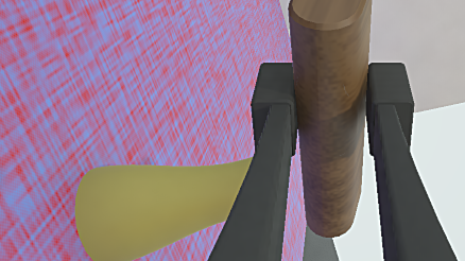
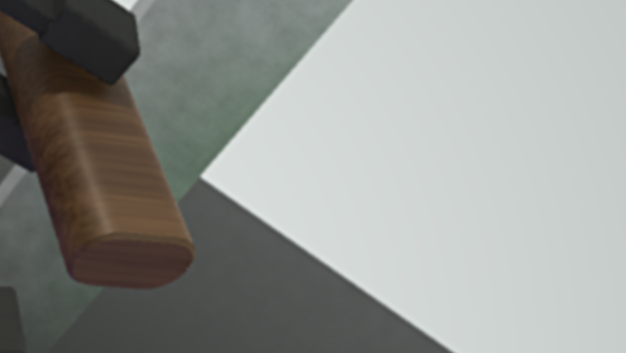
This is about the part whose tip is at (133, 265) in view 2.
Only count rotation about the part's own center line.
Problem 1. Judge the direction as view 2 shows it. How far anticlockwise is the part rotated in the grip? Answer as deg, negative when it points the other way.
14
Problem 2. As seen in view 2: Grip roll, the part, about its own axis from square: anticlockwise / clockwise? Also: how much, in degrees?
14 degrees anticlockwise
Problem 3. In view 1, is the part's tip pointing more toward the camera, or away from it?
Away
